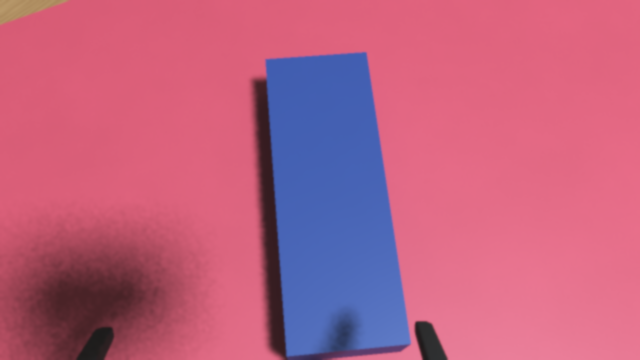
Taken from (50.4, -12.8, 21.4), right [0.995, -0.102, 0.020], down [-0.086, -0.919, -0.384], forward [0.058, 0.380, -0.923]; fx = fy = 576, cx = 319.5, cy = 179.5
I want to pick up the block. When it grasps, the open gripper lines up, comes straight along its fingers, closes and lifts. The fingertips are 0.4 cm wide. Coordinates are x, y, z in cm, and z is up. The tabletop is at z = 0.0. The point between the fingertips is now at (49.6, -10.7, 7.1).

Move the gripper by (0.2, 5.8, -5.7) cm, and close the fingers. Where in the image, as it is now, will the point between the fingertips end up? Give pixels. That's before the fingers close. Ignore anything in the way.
(269, 192)

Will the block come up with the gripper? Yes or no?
No
